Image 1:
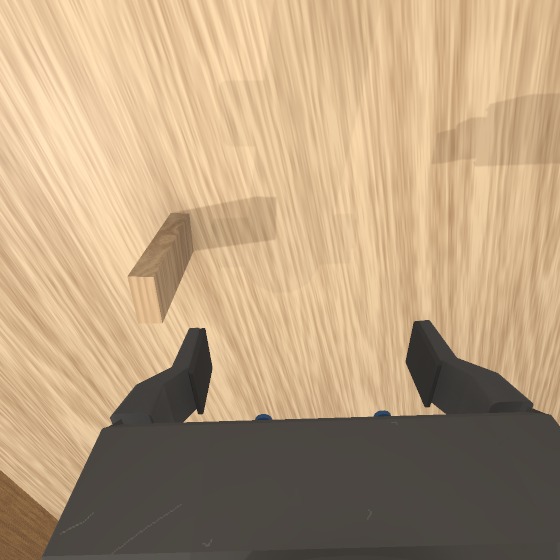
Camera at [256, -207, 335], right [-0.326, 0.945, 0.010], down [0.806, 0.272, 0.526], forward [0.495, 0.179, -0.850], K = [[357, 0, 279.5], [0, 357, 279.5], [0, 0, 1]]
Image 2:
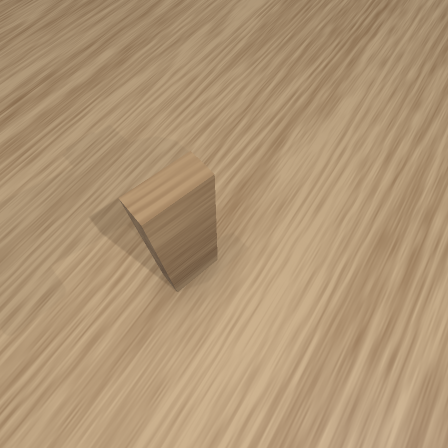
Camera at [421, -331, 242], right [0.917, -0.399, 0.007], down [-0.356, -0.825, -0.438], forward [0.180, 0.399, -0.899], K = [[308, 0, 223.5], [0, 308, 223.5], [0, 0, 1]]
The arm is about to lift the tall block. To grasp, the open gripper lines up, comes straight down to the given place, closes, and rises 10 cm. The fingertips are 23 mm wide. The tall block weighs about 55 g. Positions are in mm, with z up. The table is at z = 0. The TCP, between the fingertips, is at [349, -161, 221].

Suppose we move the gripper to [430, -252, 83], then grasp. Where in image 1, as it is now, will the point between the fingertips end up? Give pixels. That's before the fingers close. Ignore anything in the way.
[156, 274]

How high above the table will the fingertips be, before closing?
83 mm

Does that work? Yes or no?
Yes

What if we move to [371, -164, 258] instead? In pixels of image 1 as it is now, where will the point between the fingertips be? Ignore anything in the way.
[286, 455]

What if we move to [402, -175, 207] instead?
[245, 392]

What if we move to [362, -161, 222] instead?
[298, 367]

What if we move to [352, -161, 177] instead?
[300, 292]

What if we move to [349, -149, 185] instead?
[325, 304]

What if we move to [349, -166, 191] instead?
[294, 301]

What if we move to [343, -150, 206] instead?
[334, 320]

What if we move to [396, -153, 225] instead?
[288, 424]
